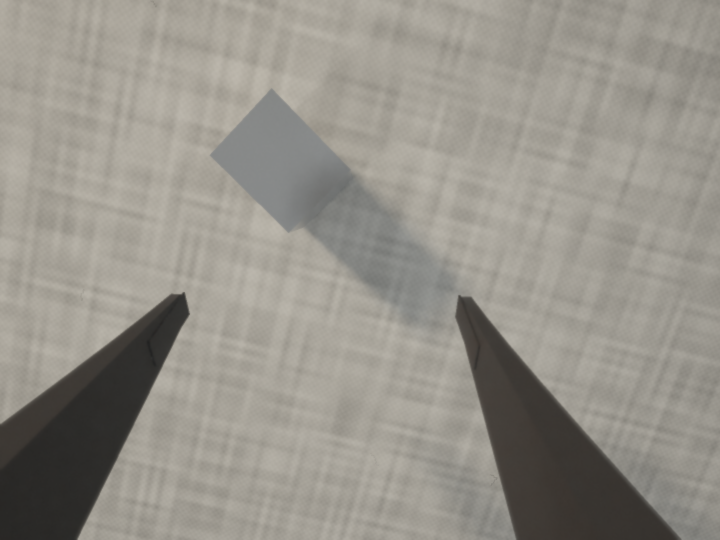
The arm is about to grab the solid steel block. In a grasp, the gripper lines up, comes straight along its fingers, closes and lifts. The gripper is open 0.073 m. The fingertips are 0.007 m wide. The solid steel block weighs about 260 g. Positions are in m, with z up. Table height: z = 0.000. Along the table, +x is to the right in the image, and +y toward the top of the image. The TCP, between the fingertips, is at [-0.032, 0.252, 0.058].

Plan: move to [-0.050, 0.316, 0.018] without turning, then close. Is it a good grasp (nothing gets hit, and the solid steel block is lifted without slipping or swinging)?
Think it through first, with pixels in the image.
Open fingertips: [174, 95] and [386, 97]
Their height above the table: 0.018 m
Way in: clear.
The fingers overlap it by 0.020 m from their tips.
They meet a corner or a slope.
That's too steep for friction to hold.
Answer: No.
